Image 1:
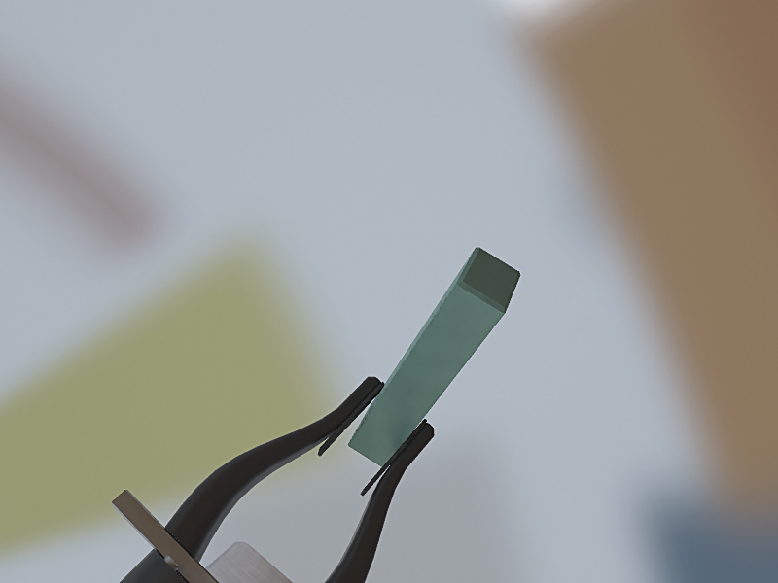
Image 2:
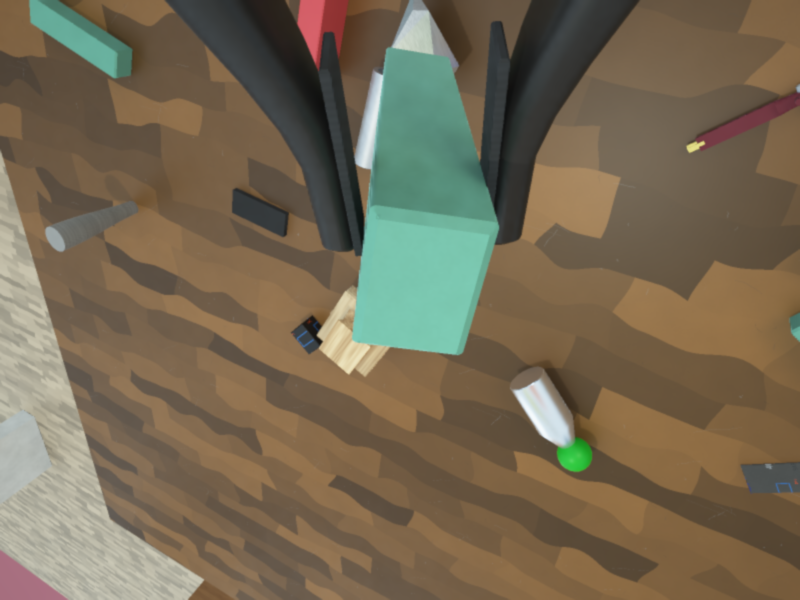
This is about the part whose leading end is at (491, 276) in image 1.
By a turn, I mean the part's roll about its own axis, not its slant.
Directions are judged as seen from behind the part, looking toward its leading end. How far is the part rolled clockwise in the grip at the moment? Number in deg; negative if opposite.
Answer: 12.2

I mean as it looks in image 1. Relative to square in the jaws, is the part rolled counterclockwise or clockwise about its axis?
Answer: counterclockwise

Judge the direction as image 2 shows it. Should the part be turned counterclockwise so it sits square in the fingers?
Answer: yes
